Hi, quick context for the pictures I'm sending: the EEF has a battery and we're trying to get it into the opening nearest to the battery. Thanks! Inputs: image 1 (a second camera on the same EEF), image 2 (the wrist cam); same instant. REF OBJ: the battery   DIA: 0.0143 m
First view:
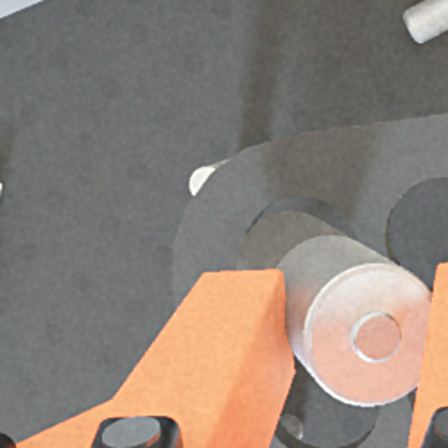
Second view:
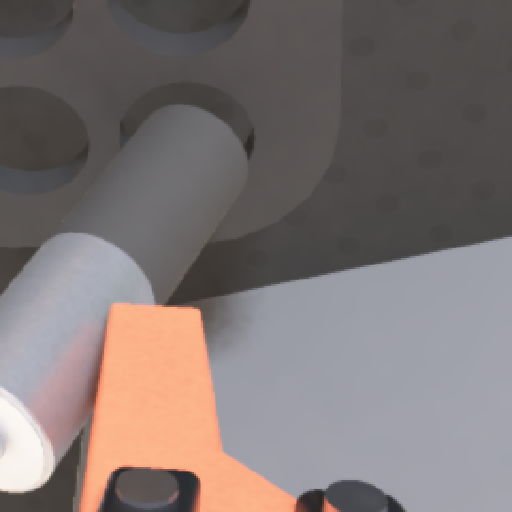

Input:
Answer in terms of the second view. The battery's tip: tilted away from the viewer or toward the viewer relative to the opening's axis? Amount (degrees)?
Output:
0.6° away

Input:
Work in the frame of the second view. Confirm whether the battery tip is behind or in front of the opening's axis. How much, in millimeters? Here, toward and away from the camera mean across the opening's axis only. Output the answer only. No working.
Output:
0.3 mm in front

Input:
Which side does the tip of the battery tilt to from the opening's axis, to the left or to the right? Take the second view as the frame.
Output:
right
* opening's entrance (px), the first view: (300, 256)
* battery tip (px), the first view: (288, 262)
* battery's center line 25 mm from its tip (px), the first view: (325, 293)
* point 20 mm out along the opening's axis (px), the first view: (268, 281)
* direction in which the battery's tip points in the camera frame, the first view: [-0.32, 0.00, 0.95]
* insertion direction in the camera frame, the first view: [0.06, -0.01, 1.00]
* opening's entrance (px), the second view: (186, 138)
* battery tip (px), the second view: (194, 154)
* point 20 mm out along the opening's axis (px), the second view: (181, 243)
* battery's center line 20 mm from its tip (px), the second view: (122, 250)
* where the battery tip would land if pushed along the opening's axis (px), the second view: (194, 137)
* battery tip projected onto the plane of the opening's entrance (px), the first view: (294, 258)

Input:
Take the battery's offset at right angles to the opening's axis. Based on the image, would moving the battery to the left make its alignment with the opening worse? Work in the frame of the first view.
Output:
Yes
